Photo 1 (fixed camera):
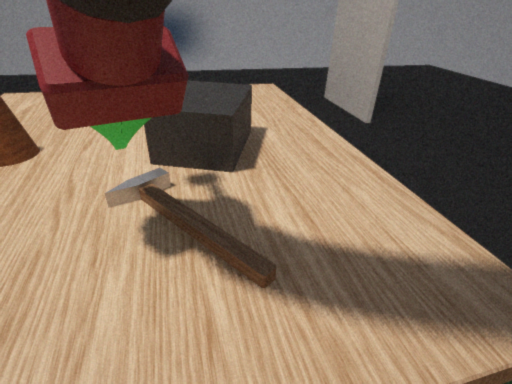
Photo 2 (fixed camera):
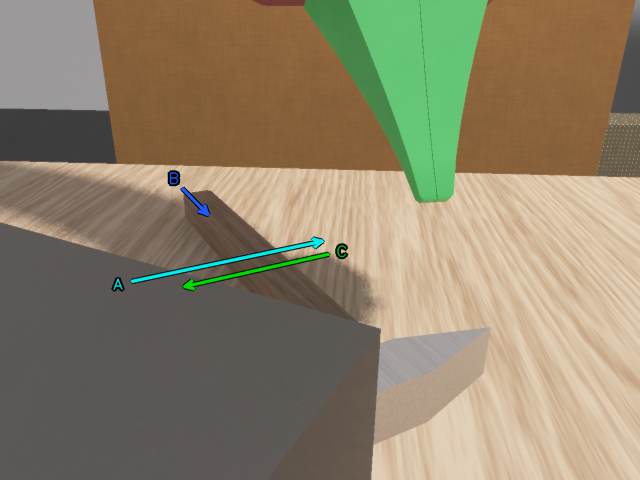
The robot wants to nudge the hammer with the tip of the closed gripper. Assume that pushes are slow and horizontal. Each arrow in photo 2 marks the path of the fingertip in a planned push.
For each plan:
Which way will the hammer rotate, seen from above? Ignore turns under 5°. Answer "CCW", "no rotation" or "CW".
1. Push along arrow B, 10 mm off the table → no rotation
